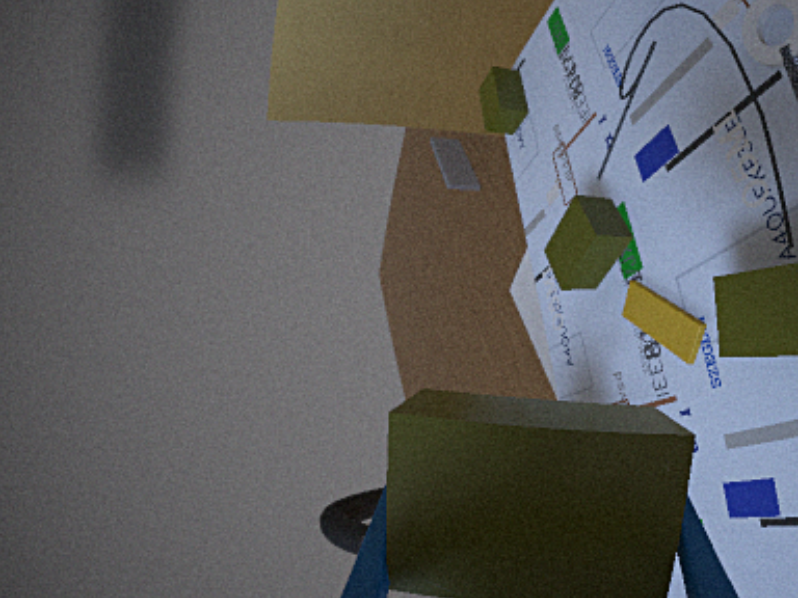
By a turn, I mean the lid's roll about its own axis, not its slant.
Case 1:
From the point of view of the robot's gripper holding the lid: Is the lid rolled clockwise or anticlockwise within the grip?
Clockwise
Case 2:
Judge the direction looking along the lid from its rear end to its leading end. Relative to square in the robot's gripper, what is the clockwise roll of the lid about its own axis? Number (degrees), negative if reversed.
6.6
